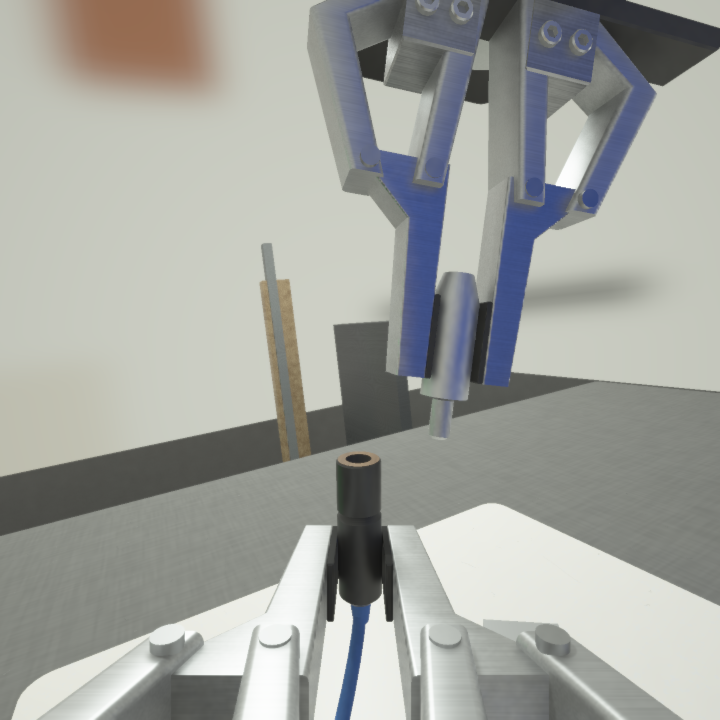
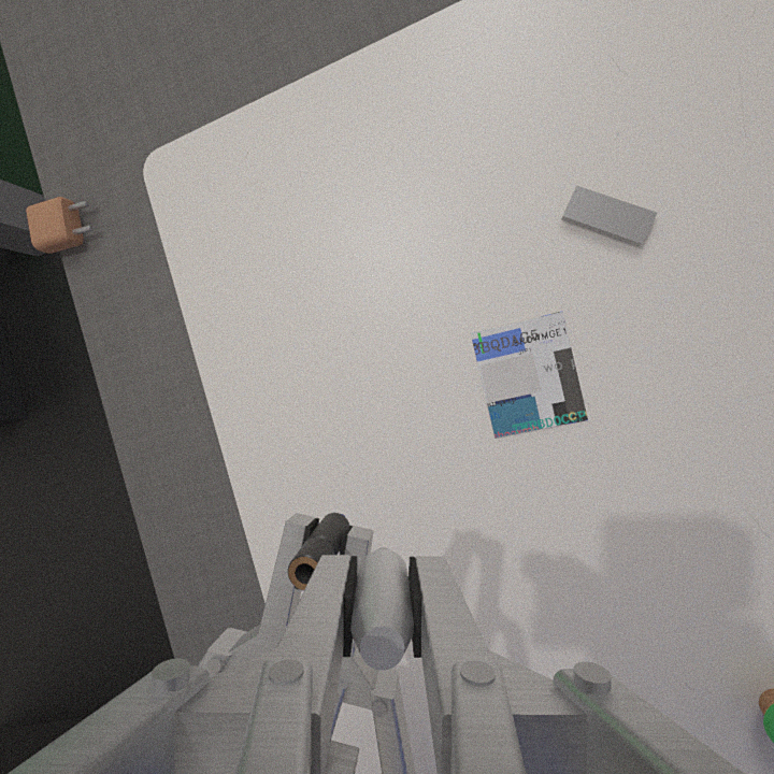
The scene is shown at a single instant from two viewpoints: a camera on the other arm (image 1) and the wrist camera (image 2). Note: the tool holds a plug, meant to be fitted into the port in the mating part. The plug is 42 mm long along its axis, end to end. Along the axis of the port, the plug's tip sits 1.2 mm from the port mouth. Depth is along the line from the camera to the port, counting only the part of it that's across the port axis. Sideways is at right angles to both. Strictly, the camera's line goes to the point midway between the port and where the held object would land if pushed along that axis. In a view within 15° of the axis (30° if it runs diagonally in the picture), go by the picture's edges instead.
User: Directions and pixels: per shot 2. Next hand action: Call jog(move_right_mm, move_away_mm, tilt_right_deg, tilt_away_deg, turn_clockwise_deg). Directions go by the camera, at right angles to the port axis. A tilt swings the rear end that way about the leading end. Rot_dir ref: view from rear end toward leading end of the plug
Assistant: jog(-16.9, 16.0, -6, 7, 0)
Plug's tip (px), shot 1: (438, 438)
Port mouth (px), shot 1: (358, 458)
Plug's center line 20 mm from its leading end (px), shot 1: (447, 361)
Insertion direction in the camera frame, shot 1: [0.01, 0.99, 0.13]
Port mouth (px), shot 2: (305, 573)
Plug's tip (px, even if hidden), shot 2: (383, 556)
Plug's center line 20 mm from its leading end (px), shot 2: (382, 590)
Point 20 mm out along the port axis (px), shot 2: (278, 614)
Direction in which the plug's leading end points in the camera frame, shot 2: [0.00, -0.02, 1.00]
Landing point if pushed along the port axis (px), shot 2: (383, 554)
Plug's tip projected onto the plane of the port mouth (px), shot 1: (438, 442)
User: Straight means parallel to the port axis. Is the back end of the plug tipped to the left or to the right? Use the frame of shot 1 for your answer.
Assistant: right
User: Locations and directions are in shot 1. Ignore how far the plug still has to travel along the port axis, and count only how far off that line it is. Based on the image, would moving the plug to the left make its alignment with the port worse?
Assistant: No
